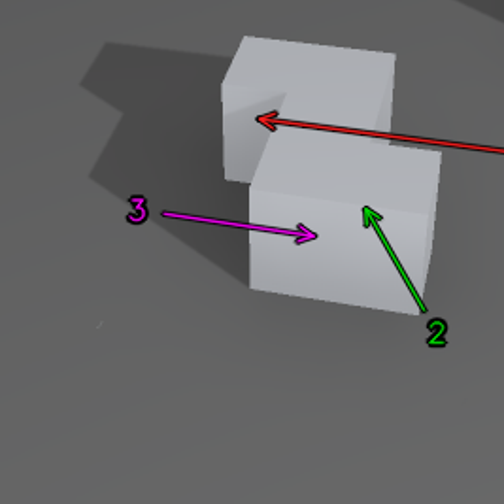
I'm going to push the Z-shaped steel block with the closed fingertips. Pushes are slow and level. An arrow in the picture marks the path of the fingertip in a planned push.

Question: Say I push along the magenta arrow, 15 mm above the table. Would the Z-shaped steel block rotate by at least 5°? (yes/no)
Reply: yes
